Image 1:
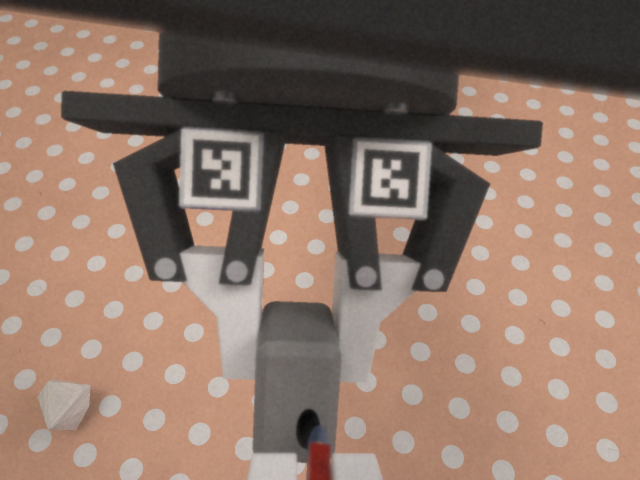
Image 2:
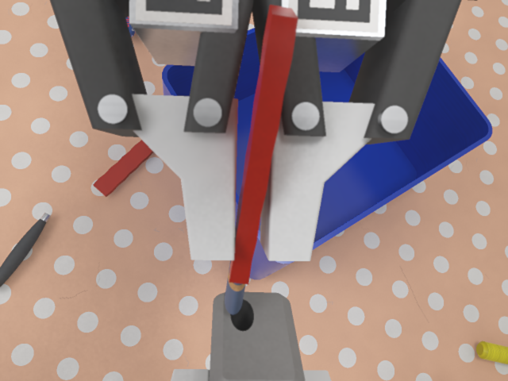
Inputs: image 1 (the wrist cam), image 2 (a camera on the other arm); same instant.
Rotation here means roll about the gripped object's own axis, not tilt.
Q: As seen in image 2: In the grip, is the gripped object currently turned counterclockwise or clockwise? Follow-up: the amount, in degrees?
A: clockwise, 3°
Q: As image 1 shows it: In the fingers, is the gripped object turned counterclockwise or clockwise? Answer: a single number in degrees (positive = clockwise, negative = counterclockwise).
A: 3
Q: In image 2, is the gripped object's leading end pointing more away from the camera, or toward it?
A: away
